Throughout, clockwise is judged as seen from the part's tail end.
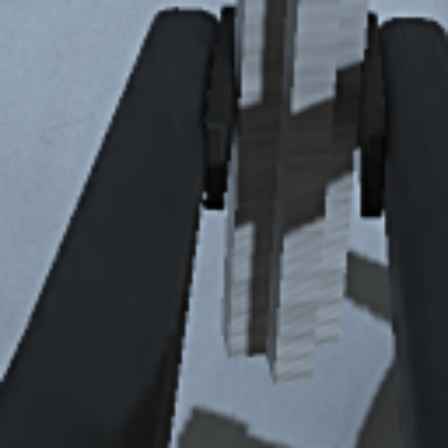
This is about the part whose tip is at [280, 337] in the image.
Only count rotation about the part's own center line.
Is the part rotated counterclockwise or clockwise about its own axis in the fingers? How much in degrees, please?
counterclockwise, 15 deg
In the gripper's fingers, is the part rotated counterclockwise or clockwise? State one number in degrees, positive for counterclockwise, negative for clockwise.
15
